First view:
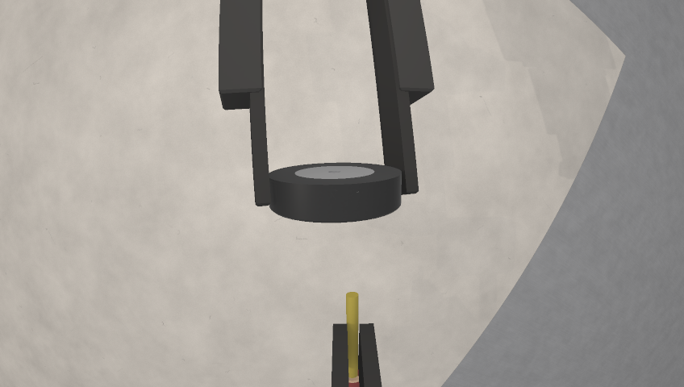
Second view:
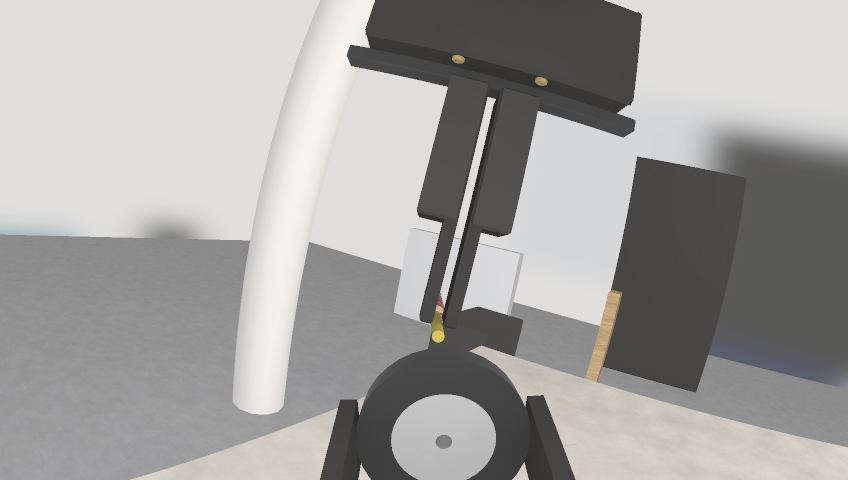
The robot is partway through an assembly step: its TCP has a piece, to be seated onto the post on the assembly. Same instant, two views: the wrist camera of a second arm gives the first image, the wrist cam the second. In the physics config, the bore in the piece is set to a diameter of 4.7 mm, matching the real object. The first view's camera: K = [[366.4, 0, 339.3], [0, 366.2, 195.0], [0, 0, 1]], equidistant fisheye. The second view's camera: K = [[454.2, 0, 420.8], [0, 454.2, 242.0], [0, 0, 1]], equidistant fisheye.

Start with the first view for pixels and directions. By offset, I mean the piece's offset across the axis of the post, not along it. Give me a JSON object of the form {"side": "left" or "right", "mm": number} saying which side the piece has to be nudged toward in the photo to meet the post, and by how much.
{"side": "right", "mm": 5.7}
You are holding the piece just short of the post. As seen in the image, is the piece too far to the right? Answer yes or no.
No
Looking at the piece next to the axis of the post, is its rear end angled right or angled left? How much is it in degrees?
0°
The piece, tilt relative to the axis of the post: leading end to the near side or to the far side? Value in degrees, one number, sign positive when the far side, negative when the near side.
0
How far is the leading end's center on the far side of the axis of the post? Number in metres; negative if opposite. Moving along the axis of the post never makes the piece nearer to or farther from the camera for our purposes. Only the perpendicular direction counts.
0.0204
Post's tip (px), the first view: (352, 294)
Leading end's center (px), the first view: (335, 204)
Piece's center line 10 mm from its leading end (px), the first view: (334, 178)
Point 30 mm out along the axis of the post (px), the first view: (351, 213)
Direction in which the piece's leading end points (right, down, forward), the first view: [0.02, 0.97, 0.22]
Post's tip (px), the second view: (438, 336)
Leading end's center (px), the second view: (442, 423)
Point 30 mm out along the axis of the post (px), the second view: (441, 361)
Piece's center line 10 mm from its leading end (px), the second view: (443, 437)
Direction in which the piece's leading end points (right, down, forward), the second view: [0.00, -0.05, 1.00]
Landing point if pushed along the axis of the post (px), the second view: (439, 391)
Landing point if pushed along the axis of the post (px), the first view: (336, 270)
